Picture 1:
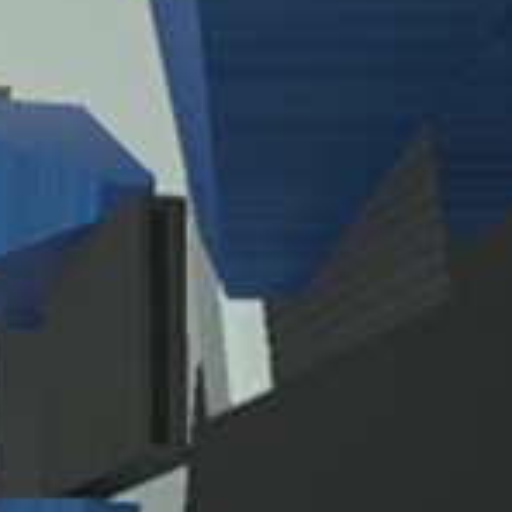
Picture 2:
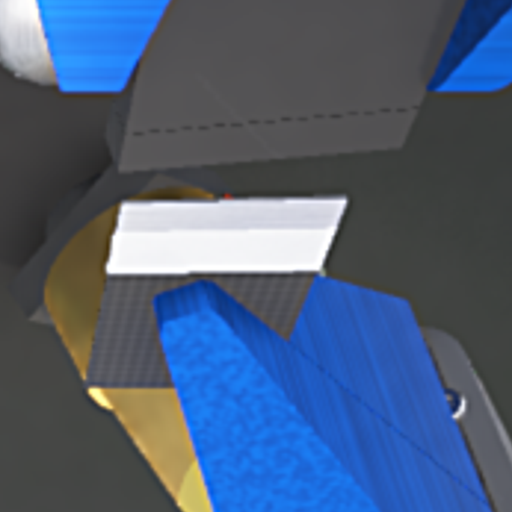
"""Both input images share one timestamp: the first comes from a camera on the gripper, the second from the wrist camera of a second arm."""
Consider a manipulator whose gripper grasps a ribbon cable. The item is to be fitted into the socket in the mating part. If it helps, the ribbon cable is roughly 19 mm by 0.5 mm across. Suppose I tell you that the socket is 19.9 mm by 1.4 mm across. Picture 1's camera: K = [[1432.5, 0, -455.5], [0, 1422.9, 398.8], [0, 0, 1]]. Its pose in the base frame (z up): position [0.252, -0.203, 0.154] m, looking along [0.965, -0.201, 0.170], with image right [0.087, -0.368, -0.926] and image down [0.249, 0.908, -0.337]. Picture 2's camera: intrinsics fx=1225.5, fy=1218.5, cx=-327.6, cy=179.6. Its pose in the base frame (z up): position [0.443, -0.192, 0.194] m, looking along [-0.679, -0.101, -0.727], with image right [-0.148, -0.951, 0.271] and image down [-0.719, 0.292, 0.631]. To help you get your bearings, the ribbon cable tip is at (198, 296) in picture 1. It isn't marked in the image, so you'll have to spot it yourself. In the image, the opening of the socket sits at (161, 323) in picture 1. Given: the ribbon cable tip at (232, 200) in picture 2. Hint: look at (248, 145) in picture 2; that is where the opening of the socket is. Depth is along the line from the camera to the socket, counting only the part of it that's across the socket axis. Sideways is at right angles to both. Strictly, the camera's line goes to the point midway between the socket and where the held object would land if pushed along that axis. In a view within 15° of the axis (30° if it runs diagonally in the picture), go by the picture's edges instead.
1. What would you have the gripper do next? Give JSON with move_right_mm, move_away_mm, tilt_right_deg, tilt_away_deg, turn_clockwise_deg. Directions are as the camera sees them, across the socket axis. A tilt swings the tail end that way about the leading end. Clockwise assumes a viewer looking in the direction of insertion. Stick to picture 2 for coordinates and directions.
{"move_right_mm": -0.1, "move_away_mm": 0.0, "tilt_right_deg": 0, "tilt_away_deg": 0, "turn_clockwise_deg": 5}

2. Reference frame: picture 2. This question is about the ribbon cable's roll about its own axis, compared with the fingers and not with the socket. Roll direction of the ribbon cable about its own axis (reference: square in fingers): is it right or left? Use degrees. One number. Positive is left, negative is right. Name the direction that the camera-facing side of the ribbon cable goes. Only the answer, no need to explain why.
0

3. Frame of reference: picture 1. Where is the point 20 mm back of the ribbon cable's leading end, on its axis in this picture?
(332, 203)

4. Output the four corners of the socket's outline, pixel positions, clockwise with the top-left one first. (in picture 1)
(152, 208), (169, 209), (171, 443), (153, 441)

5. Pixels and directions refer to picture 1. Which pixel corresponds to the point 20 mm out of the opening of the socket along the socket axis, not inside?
(278, 242)

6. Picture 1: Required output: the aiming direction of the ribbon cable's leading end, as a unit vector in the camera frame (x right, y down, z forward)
[0.03, 0.23, 0.97]

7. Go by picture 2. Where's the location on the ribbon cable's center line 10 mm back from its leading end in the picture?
(211, 269)

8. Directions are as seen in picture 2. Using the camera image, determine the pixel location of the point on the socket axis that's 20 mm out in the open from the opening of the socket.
(205, 287)

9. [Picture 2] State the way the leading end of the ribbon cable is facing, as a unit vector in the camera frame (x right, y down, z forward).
[-0.13, -0.68, -0.73]

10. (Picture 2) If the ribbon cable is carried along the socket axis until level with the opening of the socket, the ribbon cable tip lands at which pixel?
(249, 145)

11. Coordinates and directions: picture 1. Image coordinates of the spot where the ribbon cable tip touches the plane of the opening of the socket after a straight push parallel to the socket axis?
(161, 322)
